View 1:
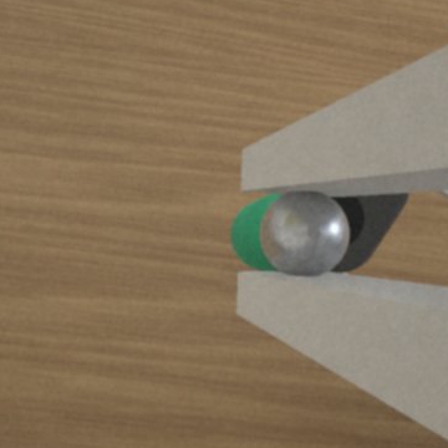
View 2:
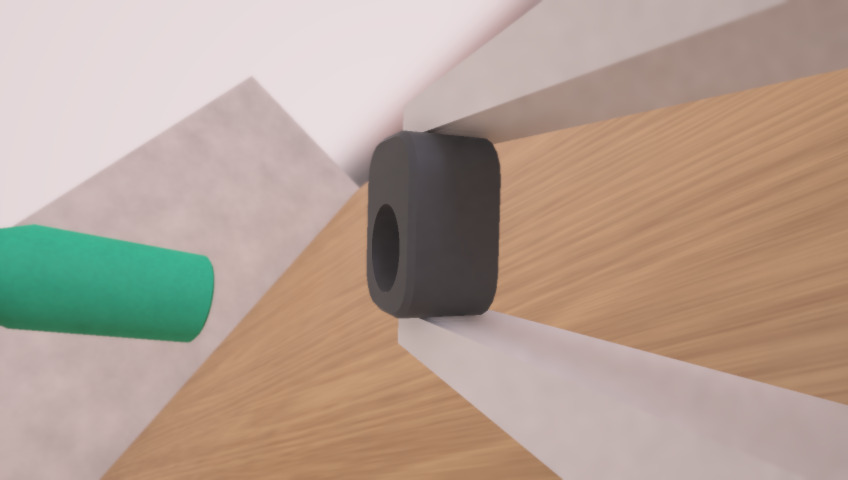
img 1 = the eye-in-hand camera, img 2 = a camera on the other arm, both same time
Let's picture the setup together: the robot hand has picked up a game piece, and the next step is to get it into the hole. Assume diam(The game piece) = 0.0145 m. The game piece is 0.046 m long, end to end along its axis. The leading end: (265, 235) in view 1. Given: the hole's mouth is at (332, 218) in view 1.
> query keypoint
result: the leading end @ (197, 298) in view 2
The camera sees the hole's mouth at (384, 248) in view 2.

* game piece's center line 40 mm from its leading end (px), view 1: (304, 233)
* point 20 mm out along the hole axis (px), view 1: (320, 215)
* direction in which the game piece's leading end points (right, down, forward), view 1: [-0.14, 0.02, 0.99]
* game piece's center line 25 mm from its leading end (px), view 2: (12, 274)
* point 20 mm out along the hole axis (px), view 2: (267, 247)
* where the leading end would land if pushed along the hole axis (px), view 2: (373, 294)
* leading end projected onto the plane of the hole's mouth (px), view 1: (293, 235)
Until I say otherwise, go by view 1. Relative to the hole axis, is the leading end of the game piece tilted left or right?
left
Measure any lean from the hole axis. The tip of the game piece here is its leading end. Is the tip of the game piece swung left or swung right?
It's swung left.
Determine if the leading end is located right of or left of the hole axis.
left
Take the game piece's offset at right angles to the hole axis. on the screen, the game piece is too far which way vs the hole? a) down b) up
a
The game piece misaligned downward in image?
Yes
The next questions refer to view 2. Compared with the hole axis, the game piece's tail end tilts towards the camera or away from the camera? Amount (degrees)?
towards, 19 degrees
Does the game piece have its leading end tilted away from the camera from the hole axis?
yes
